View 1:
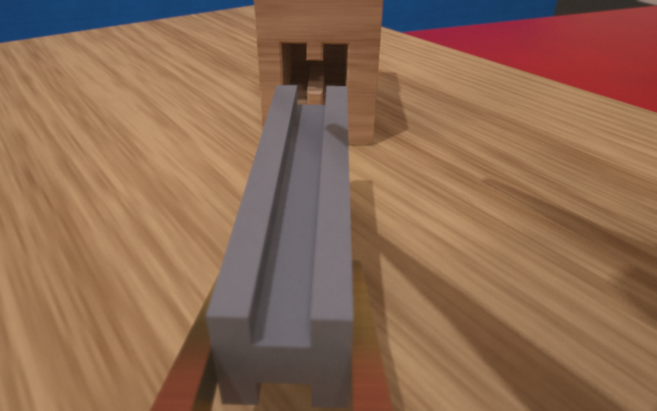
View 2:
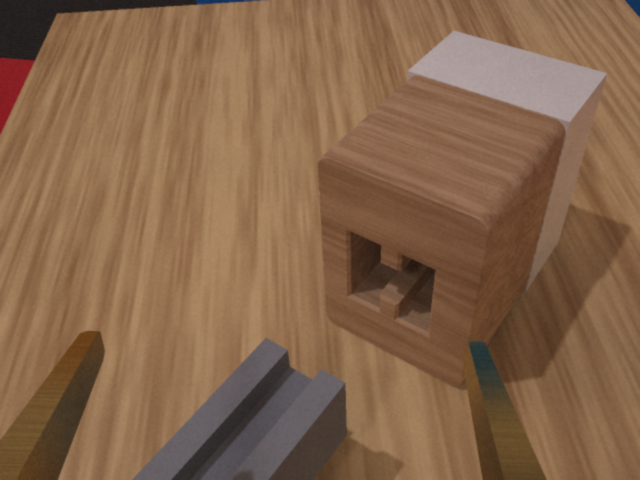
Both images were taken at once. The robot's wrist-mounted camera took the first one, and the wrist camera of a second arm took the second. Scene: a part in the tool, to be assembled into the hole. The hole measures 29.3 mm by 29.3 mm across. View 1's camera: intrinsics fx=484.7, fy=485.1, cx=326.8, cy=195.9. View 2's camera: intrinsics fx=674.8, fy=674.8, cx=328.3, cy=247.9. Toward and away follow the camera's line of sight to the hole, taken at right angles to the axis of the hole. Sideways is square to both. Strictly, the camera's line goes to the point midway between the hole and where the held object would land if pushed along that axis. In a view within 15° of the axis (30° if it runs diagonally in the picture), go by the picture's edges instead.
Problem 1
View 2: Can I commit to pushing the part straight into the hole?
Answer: Yes. It's lined up and straight, so guide it straight in.
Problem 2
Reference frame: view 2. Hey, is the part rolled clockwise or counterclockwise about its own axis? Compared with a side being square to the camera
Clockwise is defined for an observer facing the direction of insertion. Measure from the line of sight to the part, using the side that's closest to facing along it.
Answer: counterclockwise
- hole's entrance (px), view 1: (314, 76)
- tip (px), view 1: (312, 118)
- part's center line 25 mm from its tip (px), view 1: (308, 149)
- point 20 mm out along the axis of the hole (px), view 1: (312, 93)
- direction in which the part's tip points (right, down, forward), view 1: [0.02, -0.55, 0.83]
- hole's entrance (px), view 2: (388, 284)
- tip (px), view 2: (307, 387)
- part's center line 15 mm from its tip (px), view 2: (273, 427)
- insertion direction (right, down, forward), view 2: [0.57, -0.59, 0.57]
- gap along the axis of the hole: 43.9 mm
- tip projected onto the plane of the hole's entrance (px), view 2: (391, 286)
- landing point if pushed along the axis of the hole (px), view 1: (316, 77)
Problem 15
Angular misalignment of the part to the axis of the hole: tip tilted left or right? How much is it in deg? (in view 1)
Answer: 0.0°
